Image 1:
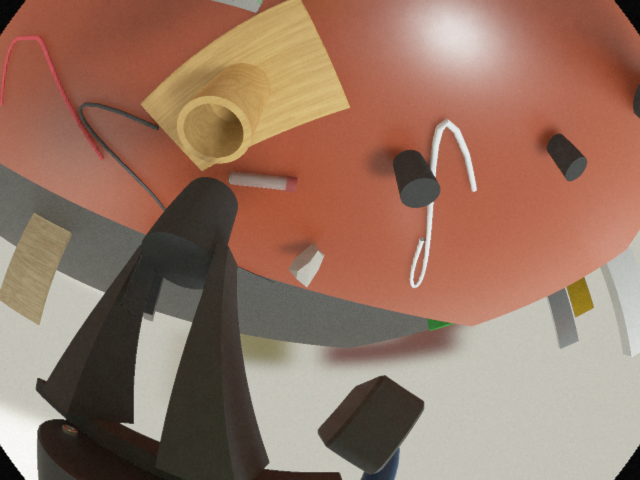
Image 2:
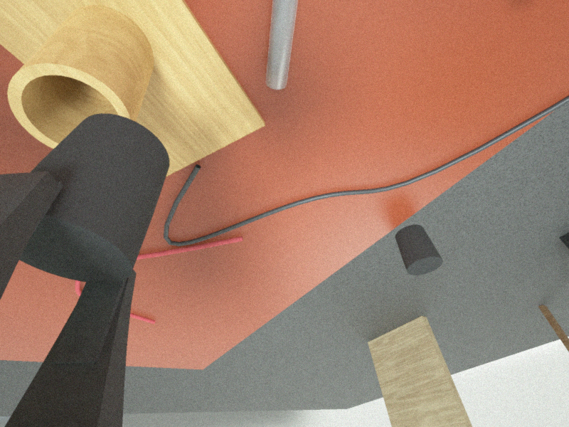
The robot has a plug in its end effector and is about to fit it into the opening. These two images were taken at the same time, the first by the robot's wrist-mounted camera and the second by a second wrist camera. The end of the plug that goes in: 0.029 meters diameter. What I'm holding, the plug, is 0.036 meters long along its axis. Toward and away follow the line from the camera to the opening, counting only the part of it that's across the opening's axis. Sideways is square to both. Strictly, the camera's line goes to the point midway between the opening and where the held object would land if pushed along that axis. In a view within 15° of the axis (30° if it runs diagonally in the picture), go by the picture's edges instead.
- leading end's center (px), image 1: [210, 202]
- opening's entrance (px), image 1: [212, 132]
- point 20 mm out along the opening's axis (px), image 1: [196, 159]
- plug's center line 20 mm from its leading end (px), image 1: [193, 232]
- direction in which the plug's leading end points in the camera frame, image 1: [0.01, -0.70, 0.71]
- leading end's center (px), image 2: [125, 151]
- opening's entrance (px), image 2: [73, 116]
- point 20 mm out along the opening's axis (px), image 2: [53, 153]
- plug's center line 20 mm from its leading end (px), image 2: [95, 201]
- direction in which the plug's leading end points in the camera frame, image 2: [0.09, -0.77, 0.63]
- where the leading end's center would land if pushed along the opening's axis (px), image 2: [139, 110]
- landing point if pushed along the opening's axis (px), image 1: [223, 169]
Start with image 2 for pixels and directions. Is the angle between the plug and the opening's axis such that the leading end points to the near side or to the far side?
near side
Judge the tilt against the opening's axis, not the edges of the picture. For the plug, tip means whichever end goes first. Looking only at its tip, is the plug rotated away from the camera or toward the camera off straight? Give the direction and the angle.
Toward the camera, 9°
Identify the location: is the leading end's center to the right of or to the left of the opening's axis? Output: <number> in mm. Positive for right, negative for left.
16.7
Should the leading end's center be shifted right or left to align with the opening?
left
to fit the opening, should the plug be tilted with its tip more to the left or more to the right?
left
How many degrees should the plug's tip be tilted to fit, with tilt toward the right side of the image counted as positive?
-8°
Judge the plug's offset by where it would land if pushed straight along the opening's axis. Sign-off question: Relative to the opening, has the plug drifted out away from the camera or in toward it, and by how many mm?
In toward the camera, 14.9 mm
